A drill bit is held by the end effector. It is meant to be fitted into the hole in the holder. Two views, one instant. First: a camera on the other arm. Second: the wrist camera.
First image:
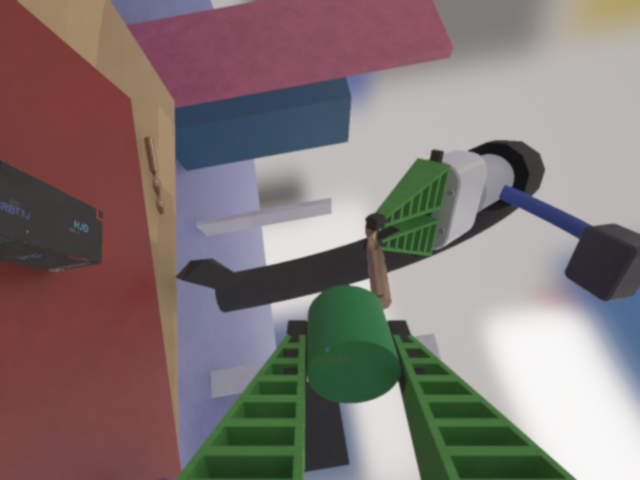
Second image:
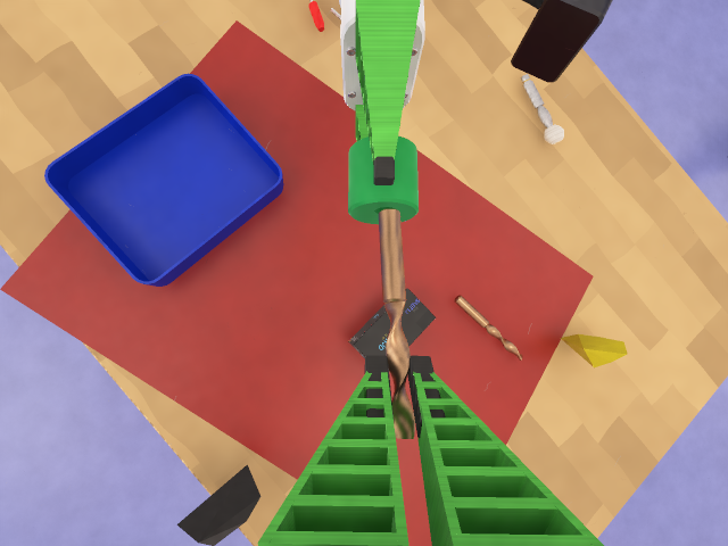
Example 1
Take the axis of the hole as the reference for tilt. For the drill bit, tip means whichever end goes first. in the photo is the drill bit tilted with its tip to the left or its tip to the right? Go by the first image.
left
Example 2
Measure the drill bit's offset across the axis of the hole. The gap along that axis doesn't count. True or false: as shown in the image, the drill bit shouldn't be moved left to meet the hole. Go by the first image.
False
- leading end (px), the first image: [381, 303]
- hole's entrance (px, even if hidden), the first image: [354, 312]
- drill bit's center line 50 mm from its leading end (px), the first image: [374, 250]
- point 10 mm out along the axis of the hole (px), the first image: [352, 298]
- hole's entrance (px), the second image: [385, 211]
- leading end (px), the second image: [388, 212]
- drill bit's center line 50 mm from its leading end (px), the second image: [395, 317]
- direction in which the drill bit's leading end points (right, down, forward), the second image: [-0.03, -0.95, 0.30]
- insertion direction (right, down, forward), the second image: [0.01, -0.98, 0.20]
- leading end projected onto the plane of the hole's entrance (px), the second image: [388, 200]
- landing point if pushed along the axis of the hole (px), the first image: [384, 311]
